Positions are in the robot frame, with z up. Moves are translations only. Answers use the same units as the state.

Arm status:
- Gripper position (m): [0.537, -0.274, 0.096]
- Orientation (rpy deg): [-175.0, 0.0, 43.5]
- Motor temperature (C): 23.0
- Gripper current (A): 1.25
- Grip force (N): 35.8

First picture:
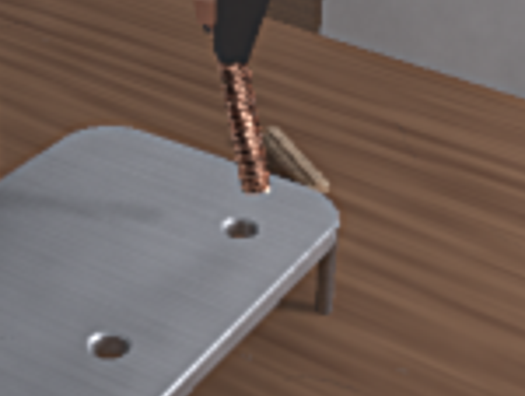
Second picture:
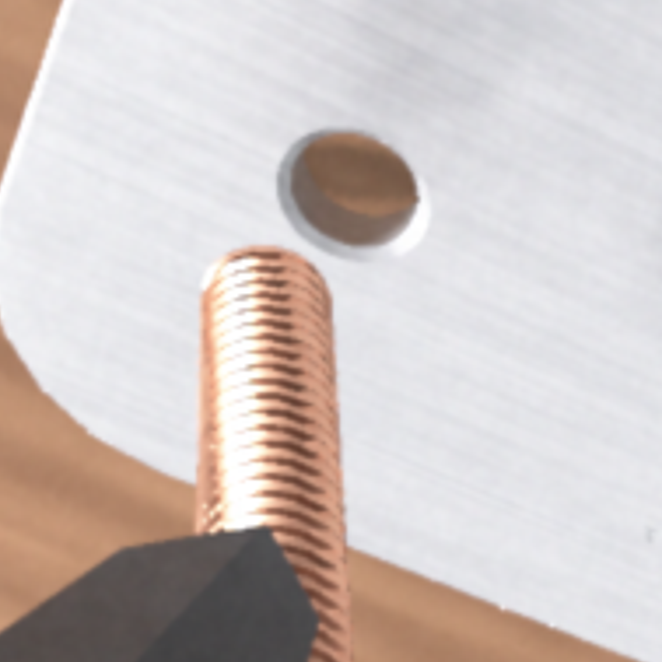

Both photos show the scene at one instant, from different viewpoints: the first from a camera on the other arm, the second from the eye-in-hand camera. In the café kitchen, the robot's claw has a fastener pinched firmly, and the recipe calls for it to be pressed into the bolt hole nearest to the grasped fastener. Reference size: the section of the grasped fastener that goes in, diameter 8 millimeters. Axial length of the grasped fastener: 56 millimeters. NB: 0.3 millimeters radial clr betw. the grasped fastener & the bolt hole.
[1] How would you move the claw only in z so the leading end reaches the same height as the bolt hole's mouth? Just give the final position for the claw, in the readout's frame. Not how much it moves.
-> [0.537, -0.274, 0.084]

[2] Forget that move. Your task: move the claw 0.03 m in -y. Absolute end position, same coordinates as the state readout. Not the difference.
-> [0.537, -0.304, 0.096]
